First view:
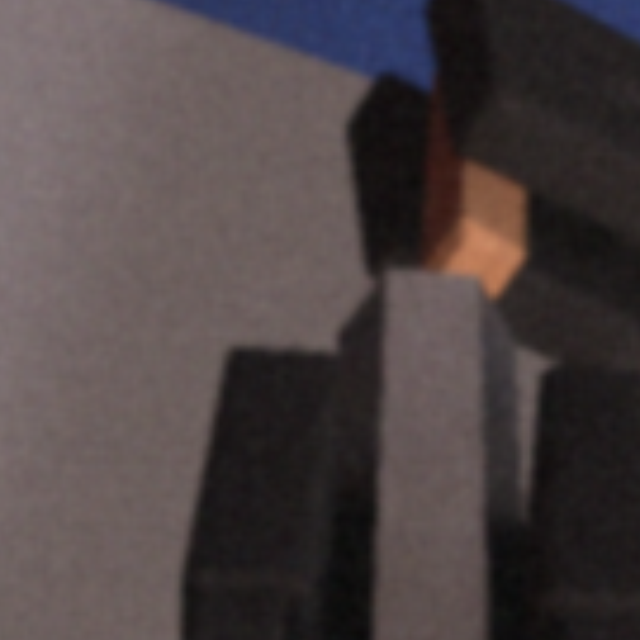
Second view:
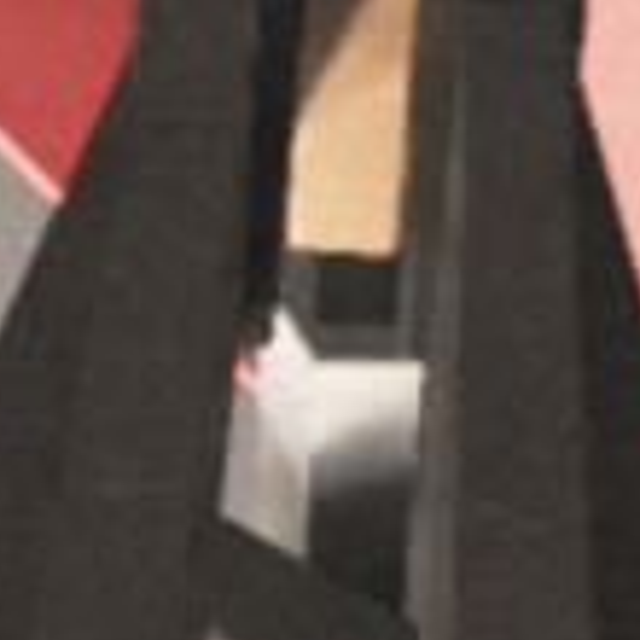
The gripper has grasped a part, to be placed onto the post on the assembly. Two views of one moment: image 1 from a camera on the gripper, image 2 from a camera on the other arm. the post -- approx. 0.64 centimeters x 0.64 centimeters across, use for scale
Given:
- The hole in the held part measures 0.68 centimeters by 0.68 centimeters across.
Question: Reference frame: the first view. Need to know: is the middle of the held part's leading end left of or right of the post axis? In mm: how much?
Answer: Left, 3.4 mm
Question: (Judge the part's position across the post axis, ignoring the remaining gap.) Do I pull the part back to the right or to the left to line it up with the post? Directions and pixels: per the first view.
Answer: right
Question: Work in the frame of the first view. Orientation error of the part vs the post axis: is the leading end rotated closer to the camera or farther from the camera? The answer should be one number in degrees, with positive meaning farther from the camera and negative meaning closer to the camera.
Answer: -2
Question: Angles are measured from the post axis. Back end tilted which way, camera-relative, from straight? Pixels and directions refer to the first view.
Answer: Away from the camera.
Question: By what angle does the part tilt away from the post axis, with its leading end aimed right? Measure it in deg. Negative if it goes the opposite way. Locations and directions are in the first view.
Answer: -1
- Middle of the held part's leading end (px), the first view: (427, 335)
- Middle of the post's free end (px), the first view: (472, 270)
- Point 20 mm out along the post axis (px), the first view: (470, 406)
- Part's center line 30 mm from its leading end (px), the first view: (424, 587)
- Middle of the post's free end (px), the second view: (344, 220)
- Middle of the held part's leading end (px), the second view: (366, 284)
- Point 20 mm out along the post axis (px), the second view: (330, 410)
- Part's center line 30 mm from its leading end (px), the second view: (354, 556)
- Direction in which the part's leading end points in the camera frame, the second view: [0.03, -0.77, -0.64]
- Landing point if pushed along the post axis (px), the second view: (375, 183)
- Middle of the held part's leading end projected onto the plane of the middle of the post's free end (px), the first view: (430, 268)
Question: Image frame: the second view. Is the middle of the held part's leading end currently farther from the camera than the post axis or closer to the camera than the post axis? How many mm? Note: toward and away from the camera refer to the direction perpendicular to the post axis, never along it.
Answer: Farther, 3.0 mm
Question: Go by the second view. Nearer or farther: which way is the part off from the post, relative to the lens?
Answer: Farther
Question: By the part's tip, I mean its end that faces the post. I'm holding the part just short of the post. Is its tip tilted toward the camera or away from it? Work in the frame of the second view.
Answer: Away from the camera.
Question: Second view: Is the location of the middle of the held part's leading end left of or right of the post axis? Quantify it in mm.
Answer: Right, 1.7 mm
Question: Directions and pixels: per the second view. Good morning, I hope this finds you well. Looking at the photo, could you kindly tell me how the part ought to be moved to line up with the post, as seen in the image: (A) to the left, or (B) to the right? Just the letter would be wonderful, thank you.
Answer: A
